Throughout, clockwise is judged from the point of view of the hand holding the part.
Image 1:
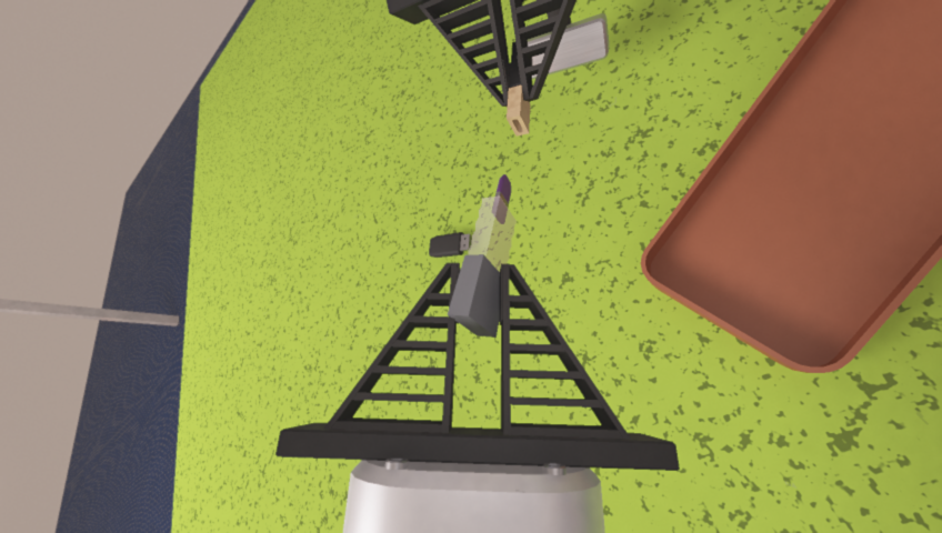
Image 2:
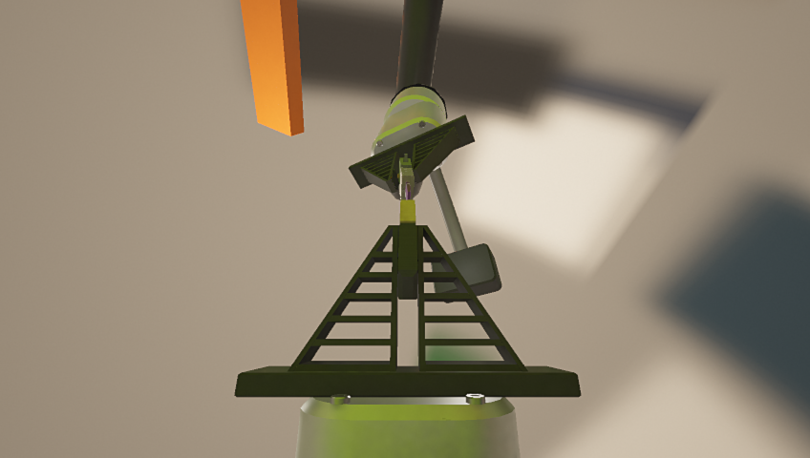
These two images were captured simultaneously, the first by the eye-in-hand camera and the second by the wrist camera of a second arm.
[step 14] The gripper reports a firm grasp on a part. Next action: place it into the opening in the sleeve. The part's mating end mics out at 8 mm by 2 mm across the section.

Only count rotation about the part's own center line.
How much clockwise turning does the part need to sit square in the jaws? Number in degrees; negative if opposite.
27
